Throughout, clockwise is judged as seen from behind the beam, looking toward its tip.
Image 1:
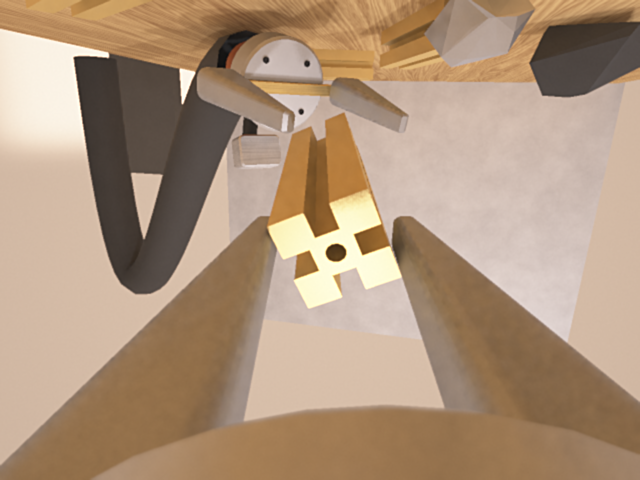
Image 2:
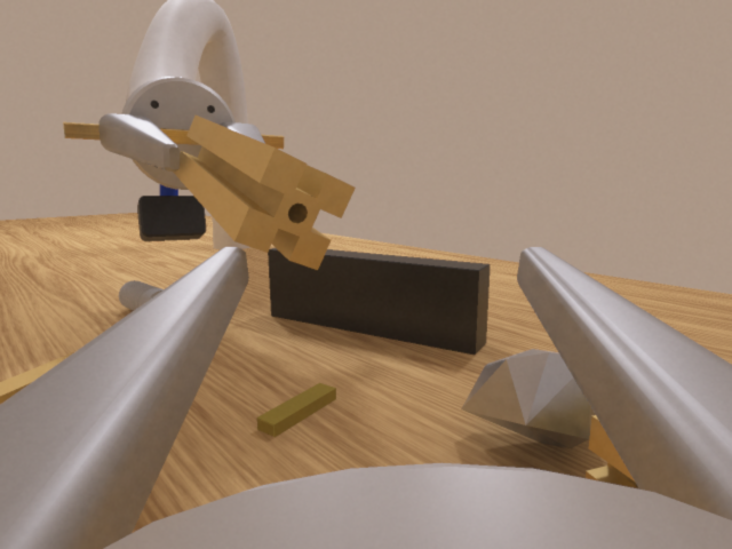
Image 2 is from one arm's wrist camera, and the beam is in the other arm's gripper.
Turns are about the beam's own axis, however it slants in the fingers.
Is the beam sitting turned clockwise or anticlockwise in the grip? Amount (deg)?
Anticlockwise, 22°
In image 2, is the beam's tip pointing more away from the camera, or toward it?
Toward
